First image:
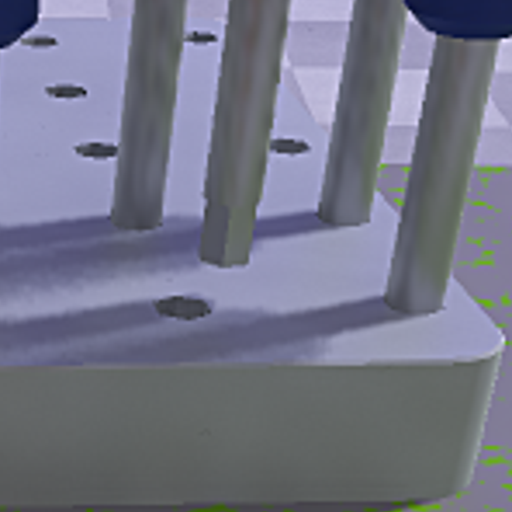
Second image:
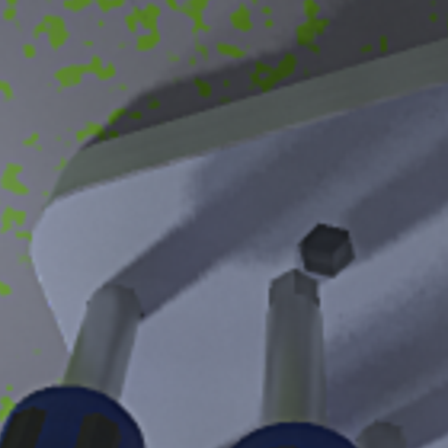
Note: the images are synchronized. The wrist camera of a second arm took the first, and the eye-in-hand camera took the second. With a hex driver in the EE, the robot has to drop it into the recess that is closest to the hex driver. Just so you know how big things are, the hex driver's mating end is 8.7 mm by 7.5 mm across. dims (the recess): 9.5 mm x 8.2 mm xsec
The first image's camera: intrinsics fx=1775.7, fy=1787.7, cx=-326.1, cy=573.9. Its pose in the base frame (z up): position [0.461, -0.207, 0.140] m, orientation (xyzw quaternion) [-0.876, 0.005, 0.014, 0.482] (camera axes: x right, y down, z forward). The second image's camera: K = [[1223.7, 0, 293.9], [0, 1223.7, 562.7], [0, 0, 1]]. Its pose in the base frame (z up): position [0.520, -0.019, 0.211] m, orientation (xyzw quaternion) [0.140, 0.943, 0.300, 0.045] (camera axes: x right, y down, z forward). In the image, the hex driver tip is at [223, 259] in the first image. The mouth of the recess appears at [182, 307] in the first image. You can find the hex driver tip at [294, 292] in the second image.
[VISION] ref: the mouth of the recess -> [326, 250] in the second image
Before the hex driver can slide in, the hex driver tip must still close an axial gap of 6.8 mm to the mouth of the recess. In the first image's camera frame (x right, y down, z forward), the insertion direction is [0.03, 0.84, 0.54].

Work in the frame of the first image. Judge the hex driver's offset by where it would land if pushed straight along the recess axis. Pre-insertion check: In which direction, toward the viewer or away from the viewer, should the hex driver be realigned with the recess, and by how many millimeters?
Toward the viewer, 4 mm
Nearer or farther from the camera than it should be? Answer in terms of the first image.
farther
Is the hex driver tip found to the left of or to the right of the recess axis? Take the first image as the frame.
Right
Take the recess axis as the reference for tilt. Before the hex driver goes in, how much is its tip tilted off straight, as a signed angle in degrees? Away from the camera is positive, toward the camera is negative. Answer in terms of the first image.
-2°
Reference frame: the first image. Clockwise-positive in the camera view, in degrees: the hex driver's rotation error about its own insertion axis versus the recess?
16°
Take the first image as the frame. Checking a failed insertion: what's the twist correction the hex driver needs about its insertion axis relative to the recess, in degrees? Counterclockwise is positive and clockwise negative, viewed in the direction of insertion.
16°
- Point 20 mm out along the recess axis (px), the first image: [198, 184]
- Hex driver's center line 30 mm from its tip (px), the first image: [251, 65]
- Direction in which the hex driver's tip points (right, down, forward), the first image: [0.02, 0.86, 0.51]
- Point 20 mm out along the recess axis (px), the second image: [329, 301]
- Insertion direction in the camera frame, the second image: [0.00, -0.58, 0.82]
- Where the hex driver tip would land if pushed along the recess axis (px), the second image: [294, 276]
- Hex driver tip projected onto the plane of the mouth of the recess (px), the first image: [217, 300]
